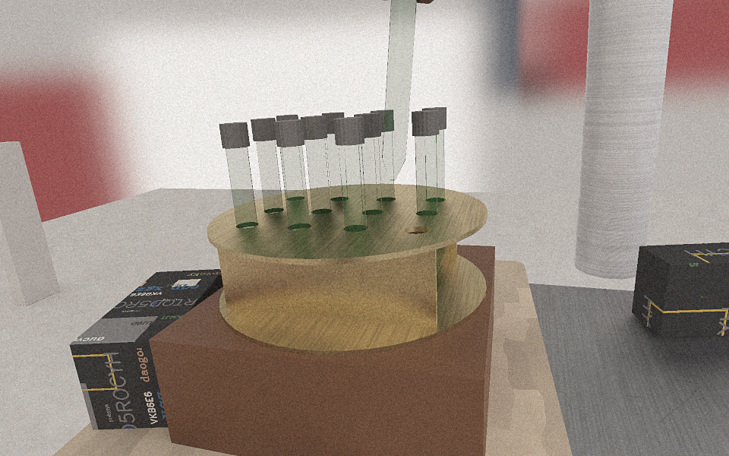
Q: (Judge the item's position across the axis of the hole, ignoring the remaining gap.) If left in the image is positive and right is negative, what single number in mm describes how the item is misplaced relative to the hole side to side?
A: +11.3 mm
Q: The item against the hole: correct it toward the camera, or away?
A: toward the camera
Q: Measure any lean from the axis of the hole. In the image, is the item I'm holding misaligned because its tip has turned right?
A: No
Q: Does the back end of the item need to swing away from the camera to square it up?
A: No
